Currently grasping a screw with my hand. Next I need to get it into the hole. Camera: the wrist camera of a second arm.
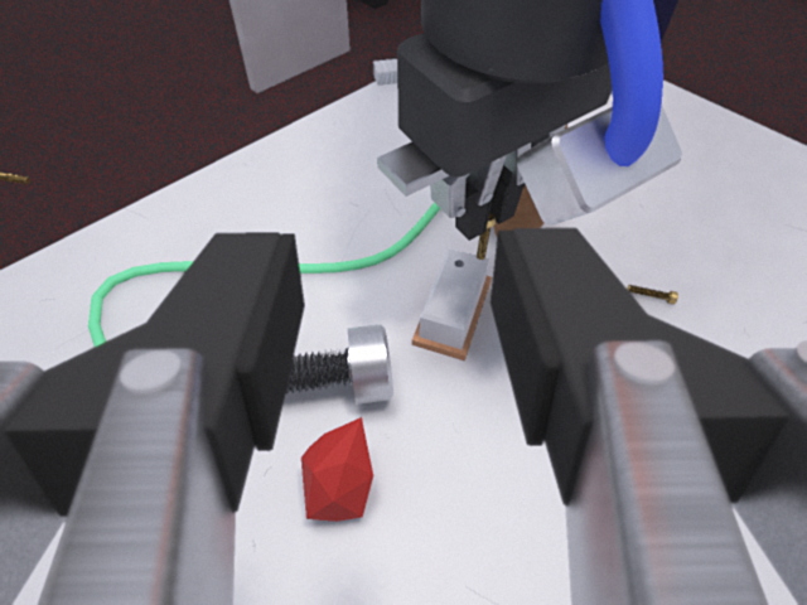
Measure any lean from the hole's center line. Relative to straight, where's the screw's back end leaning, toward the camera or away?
It's leaning away from the camera.
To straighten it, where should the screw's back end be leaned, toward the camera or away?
It should be leaned toward the camera.
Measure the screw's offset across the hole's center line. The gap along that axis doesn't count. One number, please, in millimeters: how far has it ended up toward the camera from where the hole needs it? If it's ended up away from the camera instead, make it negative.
+5.2 mm
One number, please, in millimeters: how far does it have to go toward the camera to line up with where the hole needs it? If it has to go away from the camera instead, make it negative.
-5.2 mm
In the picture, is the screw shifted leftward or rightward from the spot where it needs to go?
It's shifted rightward.
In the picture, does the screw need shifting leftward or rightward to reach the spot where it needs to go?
It needs shifting leftward.
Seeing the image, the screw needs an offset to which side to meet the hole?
The left
